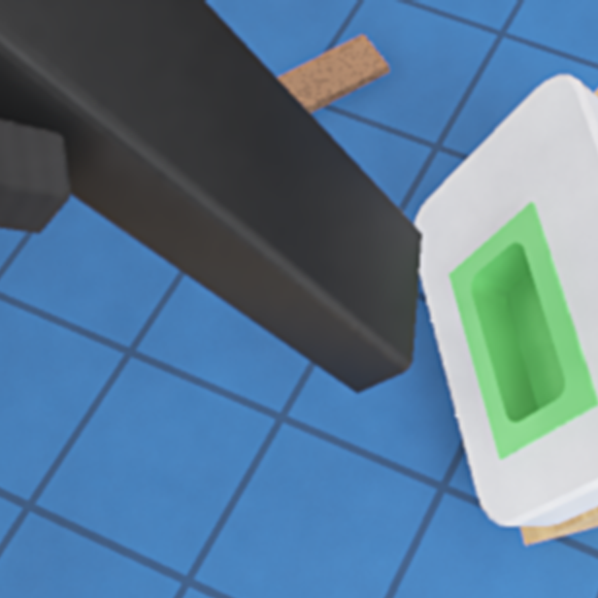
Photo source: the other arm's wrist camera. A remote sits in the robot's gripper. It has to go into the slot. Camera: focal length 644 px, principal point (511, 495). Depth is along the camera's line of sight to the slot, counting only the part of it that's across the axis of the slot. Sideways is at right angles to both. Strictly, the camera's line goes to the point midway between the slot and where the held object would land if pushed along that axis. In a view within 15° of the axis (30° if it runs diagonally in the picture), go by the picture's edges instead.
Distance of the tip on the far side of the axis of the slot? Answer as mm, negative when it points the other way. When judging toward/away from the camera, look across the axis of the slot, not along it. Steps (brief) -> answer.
Tip at (388, 309), slot at (514, 332)
Gap along the axis ≈ 34.0 mm
Pushed straight in, it lands at (486, 338)
Its miss has a component of 25.5 px away from the camera
Scale that way ≈ 2.61 px/mm
Offset = 25.5 / 2.61 = 9.8 mm
Final answer: 9.8
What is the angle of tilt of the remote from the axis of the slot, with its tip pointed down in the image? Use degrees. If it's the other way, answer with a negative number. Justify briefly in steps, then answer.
Tip at (388, 309)
50 mm back along its center line: (200, 143)
If it were straight, that would be at (167, 242)
The difference has a component of 107.0 px up in the image
At about 5.81 px/mm, that's 107.0 / 5.81 = 18.4 mm
Its rear end leans asin(18.4 / 50) = 22° that way, so its tip points down in the image
Final answer: 22
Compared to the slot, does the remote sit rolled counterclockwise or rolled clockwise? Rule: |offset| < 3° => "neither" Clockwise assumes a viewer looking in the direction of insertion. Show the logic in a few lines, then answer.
Across its tip, its midline runs from (361, 323) to (418, 293)
Matched to the slot, that would run from (360, 325) to (418, 291)
So it's rolled about 4° clockwise
Final answer: clockwise
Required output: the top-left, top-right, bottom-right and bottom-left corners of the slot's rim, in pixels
(467, 280), (520, 236), (569, 392), (509, 428)
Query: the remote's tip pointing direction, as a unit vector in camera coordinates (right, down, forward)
[0.54, 0.38, 0.75]
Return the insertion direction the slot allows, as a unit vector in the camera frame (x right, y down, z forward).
[0.66, 0.02, 0.75]
